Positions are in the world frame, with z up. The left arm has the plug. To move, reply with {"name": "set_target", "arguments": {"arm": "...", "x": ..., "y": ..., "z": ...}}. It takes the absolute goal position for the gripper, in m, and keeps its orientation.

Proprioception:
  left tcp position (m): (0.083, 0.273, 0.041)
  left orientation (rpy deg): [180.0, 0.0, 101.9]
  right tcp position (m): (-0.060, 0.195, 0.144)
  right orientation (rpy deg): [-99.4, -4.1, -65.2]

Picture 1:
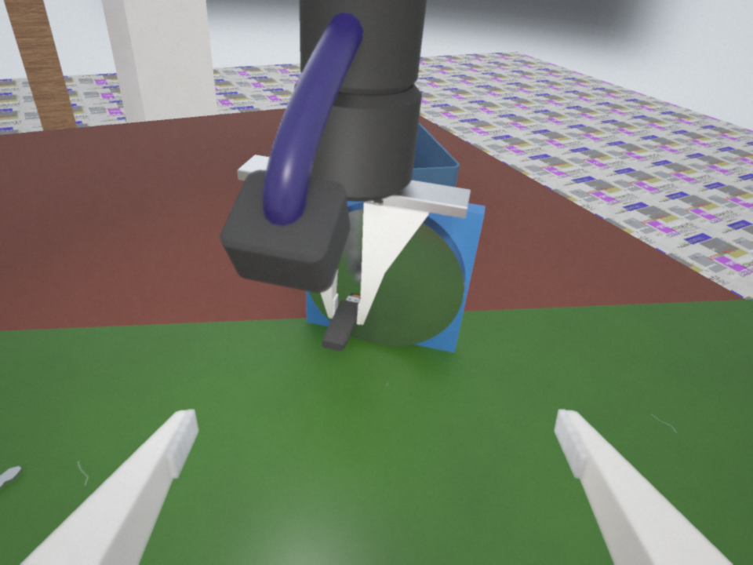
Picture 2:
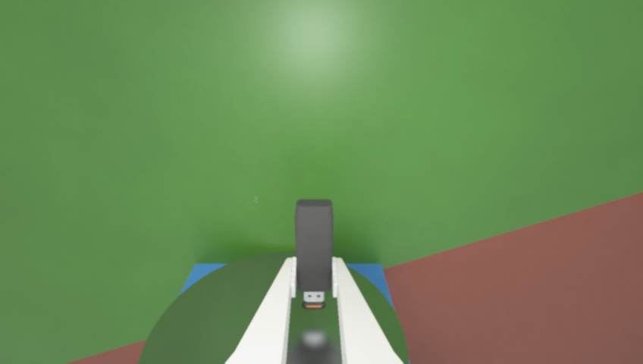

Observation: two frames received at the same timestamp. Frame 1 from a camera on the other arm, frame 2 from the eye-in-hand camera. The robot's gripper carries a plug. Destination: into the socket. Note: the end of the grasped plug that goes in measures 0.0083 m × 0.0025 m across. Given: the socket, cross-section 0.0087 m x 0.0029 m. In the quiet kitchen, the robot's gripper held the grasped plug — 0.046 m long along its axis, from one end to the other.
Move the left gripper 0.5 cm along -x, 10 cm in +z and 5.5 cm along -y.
{"name": "set_target", "arguments": {"arm": "left", "x": 0.078, "y": 0.218, "z": 0.141}}
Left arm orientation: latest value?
[180.0, 0.0, 101.9]
